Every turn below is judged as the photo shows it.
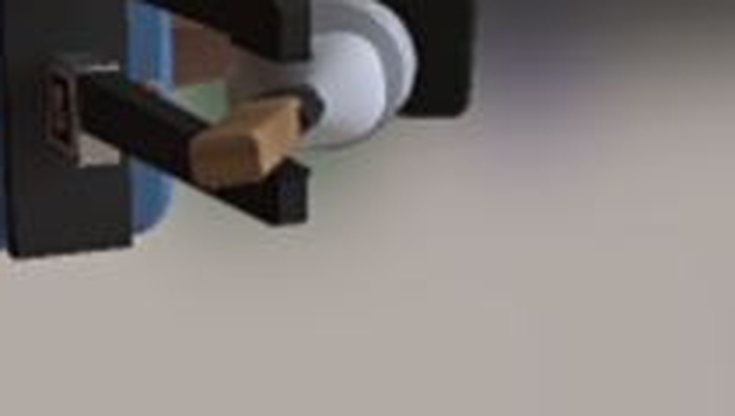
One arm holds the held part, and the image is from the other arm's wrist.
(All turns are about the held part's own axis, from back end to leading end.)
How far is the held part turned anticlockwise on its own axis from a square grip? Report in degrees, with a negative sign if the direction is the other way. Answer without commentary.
10
